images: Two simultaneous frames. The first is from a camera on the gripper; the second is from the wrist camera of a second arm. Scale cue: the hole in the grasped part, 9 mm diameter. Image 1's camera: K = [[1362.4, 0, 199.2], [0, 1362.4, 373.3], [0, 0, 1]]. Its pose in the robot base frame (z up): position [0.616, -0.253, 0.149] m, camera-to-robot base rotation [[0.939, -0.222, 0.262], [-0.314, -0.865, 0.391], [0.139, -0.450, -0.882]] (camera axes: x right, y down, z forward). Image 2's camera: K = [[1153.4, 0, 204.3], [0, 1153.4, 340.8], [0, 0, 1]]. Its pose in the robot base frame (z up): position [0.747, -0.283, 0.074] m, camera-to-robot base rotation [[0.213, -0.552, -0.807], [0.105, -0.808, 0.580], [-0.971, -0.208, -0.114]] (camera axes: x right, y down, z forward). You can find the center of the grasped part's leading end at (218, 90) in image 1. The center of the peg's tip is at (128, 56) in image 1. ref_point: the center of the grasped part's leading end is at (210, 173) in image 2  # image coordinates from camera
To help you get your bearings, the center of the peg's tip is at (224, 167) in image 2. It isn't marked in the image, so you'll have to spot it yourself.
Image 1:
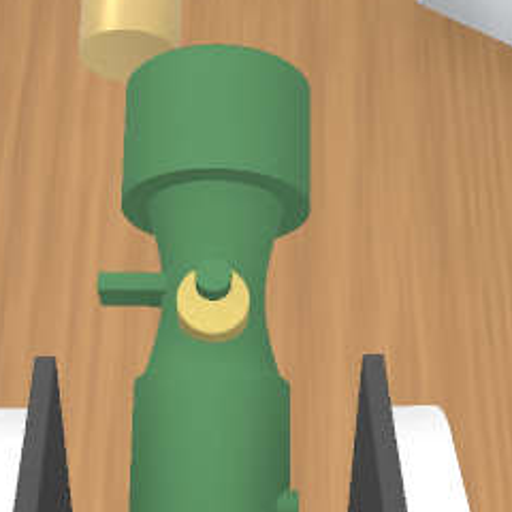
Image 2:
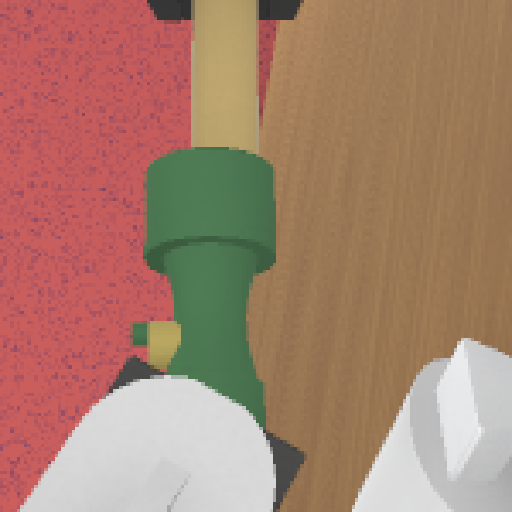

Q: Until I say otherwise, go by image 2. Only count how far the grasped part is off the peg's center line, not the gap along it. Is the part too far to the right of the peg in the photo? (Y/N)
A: N
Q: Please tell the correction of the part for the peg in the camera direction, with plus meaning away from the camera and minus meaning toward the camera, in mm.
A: +8 mm
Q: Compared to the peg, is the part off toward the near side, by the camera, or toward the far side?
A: Toward the near side, 8 mm.
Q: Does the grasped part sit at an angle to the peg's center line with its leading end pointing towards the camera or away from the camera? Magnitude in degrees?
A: 1° away
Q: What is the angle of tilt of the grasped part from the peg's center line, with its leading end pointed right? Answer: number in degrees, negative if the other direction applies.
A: 0
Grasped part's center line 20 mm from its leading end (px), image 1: (213, 323)
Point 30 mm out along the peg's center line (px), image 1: (107, 401)
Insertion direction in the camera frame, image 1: [0.04, -0.95, 0.30]
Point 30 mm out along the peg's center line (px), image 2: (224, 409)
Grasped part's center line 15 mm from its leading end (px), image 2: (210, 298)
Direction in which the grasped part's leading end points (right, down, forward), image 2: [0.00, -0.96, 0.27]
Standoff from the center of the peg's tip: 4 mm
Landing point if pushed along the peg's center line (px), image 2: (210, 140)
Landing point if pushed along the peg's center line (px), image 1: (219, 46)
